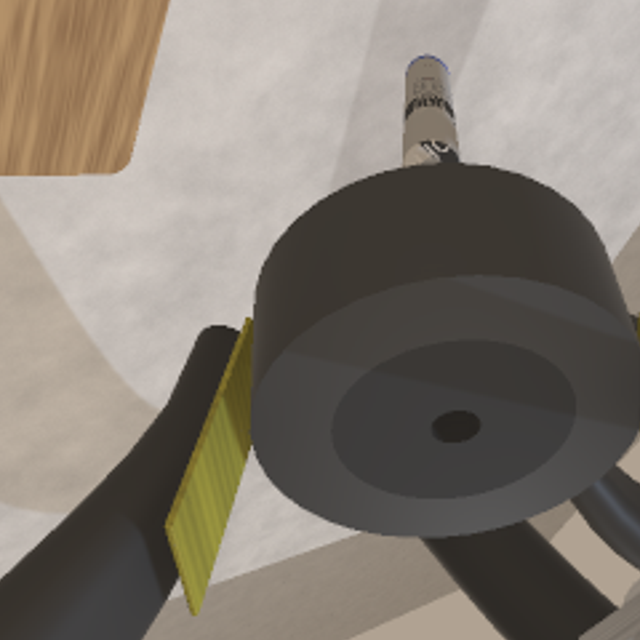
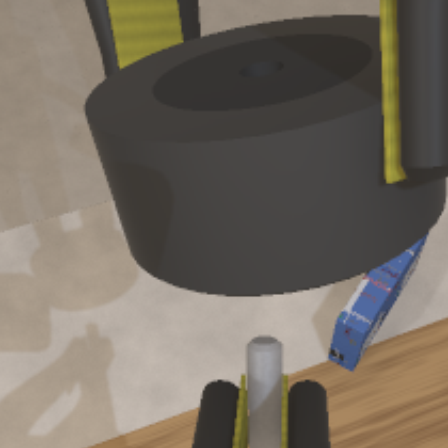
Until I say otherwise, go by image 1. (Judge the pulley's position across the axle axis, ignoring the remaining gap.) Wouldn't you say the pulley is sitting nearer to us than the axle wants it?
Yes
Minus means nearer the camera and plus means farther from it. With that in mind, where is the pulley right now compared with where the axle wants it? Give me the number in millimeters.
-5.4 mm
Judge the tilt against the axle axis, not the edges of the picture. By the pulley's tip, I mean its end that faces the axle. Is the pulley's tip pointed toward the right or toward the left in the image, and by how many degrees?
Toward the left, 5°
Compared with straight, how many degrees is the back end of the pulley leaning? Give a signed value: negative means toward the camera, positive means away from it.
+17°
